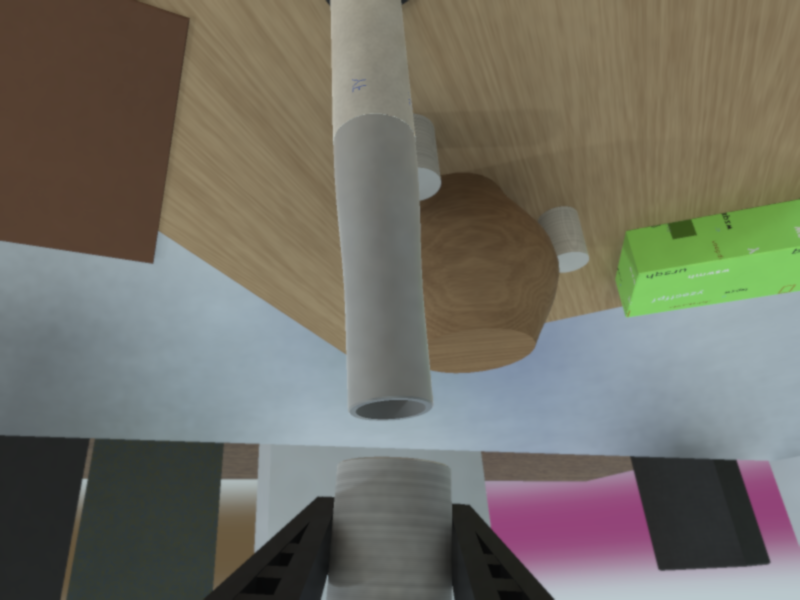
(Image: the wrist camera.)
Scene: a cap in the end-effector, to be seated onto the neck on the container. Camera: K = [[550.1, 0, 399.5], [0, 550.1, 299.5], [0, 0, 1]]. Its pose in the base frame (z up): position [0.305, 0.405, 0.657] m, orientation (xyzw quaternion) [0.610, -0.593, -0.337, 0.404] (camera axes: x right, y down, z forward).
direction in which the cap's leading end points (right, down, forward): [0.04, -0.90, 0.44]
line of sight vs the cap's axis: 81°
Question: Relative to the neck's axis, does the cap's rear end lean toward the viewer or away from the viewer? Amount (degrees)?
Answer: 0°
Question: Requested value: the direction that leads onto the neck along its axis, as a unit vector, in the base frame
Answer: [0.00, 0.00, -1.00]
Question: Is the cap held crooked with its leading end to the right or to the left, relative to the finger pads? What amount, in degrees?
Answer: left, 1°
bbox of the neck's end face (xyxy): [347, 397, 433, 421]
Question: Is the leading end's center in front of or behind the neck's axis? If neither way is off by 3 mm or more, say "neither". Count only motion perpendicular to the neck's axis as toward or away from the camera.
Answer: neither
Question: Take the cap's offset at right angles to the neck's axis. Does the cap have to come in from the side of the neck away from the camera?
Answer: Yes
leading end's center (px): (394, 467)
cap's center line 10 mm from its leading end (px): (391, 531)
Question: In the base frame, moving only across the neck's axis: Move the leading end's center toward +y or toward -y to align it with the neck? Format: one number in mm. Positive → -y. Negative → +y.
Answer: 0
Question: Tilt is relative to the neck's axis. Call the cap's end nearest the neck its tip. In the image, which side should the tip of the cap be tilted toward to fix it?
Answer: Left
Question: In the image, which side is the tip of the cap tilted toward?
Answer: Right
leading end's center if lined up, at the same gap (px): (394, 465)
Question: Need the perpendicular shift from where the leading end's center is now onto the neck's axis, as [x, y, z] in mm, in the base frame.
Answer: [1.0, 0.1, 0.0]
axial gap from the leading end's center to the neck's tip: 9 mm
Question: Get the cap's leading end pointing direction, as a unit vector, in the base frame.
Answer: [0.01, -0.10, -0.99]
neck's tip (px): (390, 410)
